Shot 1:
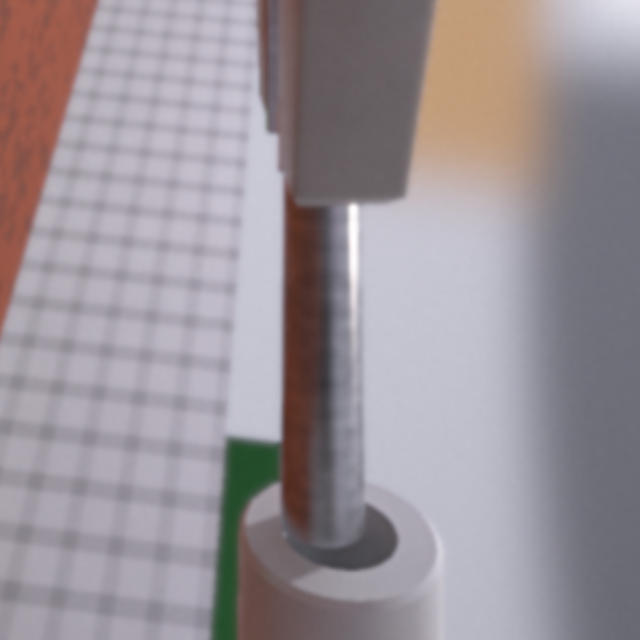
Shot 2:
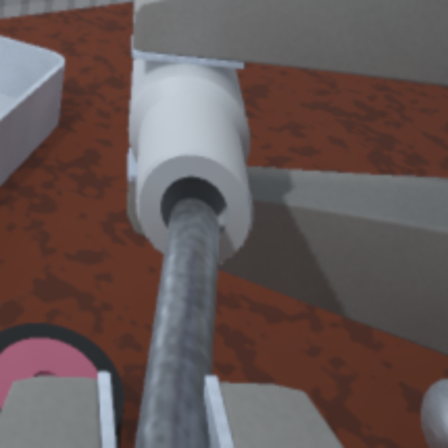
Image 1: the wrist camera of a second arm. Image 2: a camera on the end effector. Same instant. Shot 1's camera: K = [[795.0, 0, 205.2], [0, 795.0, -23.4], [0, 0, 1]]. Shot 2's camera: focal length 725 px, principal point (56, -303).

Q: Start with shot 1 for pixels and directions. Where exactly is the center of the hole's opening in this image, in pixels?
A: (339, 530)
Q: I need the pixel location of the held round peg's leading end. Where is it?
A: (321, 523)
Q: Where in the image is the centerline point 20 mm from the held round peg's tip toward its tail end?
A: (322, 223)
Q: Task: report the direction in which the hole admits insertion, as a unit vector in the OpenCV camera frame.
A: [-0.02, 1.00, -0.03]
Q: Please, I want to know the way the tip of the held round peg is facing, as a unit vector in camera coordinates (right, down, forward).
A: [-0.02, 0.99, -0.15]
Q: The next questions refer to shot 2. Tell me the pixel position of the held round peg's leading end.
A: (194, 224)
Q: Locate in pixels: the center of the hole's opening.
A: (194, 210)
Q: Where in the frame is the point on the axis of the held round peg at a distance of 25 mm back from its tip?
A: (175, 417)
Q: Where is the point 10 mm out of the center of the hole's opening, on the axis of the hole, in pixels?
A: (198, 273)
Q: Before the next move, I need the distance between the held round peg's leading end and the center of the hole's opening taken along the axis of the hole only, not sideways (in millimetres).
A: 0.5 mm
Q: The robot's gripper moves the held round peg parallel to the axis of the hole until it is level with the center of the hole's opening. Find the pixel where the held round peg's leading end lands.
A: (194, 221)
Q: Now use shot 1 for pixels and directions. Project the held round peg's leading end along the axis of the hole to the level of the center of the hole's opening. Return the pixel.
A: (321, 530)
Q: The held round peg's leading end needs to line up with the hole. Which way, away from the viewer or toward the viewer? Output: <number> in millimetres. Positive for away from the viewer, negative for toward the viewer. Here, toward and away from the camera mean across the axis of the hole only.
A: +0.3
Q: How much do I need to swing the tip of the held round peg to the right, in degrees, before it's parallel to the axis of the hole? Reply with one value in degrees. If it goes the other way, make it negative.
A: -0.7
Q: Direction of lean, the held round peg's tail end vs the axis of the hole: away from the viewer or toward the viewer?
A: away
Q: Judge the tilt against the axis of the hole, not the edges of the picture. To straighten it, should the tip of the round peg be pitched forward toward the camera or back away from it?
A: The tip should be pitched back away from the camera.
